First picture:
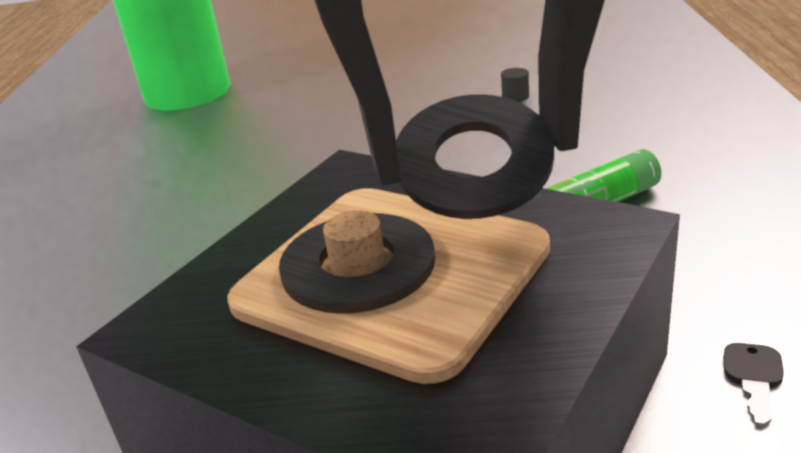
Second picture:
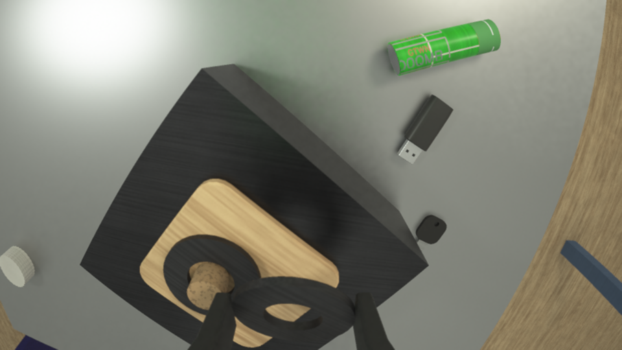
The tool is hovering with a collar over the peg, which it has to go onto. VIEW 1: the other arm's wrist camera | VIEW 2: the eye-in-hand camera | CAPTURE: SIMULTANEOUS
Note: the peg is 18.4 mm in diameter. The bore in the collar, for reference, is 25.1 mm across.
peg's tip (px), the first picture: [351, 225]
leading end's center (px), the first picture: [473, 158]
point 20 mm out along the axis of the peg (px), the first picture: [342, 171]
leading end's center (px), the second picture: [293, 309]
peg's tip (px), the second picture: [205, 296]
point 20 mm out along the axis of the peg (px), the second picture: [194, 325]
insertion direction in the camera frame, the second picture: [-0.02, -0.36, 0.93]
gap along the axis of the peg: 12.8 mm
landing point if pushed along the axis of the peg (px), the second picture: [294, 290]
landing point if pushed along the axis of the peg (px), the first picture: [475, 192]
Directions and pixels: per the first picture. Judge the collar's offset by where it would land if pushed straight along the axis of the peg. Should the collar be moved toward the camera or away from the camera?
toward the camera
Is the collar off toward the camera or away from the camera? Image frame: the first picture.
away from the camera
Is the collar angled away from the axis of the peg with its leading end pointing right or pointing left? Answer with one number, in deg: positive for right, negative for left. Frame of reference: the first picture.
2
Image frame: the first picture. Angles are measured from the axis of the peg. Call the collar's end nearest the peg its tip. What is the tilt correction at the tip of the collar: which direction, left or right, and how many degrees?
Left, 2°
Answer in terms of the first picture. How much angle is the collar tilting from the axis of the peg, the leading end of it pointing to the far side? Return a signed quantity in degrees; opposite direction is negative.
19
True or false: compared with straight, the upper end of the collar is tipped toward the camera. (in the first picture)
True
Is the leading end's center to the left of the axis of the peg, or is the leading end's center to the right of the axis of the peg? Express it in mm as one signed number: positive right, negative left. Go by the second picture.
40.2
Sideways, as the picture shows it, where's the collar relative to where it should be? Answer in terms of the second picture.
Too far right
